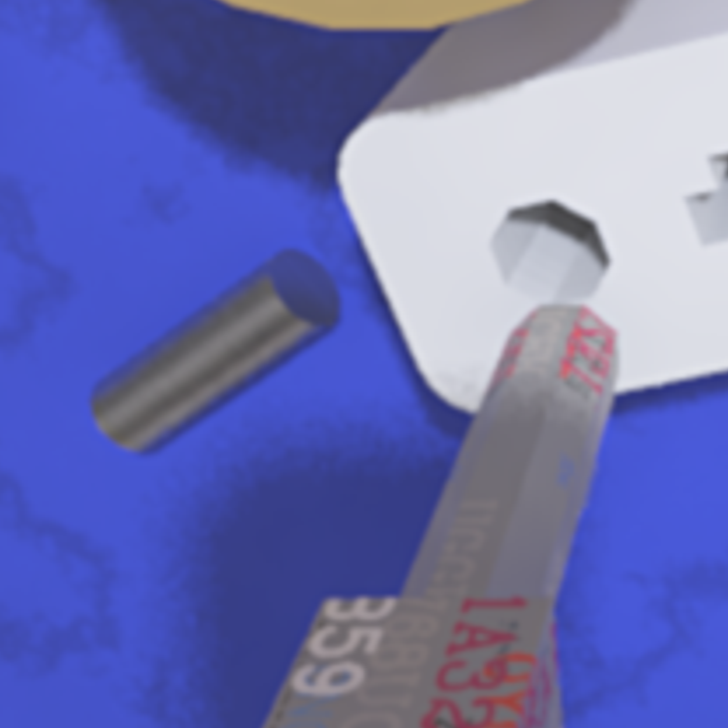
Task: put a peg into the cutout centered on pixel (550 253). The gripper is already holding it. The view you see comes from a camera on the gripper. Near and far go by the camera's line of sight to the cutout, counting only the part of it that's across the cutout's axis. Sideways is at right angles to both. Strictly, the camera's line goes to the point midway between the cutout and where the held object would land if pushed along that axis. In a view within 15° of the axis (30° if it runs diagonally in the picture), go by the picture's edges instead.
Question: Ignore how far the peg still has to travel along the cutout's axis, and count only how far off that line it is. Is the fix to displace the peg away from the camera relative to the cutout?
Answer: No
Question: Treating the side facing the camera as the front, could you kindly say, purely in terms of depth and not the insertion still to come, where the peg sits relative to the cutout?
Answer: Behind it
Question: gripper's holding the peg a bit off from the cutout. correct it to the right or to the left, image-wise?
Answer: to the left
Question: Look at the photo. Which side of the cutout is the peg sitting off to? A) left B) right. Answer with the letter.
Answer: B
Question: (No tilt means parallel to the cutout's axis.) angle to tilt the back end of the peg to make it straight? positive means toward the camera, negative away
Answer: -4°
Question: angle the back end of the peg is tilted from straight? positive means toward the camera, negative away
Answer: +4°
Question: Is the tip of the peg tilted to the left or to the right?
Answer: The tip is tilted to the left.
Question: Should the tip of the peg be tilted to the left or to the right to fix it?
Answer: The tip should be tilted to the right.
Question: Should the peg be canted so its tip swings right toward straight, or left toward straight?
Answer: Right
